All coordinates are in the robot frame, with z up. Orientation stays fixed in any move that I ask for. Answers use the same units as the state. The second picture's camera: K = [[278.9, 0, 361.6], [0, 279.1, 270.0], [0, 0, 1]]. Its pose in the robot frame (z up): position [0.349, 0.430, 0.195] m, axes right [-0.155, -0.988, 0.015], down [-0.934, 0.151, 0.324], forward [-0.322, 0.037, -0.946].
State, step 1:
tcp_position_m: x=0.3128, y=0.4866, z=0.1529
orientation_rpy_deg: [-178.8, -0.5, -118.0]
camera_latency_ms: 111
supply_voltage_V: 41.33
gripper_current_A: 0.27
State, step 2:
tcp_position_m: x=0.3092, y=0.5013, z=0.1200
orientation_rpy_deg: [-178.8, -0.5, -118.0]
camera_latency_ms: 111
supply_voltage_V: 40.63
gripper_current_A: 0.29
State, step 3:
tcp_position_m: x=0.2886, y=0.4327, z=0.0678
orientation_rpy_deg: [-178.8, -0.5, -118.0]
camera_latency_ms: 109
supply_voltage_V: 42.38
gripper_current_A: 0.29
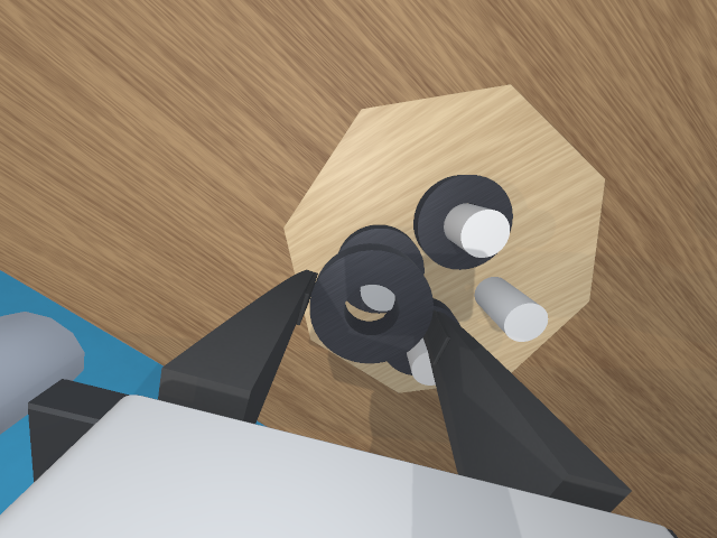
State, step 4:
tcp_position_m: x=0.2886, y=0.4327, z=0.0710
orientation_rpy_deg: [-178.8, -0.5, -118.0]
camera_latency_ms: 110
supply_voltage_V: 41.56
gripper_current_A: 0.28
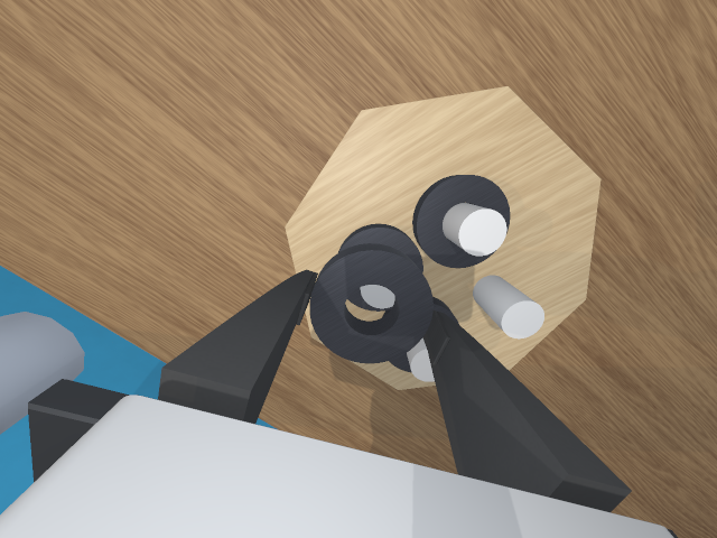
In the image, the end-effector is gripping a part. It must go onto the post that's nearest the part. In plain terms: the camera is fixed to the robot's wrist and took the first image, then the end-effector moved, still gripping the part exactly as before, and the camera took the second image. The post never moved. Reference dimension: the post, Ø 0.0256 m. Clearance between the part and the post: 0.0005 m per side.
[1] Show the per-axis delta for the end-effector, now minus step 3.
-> x=0.0000, y=0.0000, z=0.0032
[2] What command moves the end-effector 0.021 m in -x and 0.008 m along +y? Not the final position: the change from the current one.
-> x=-0.0210, y=0.0080, z=0.0000
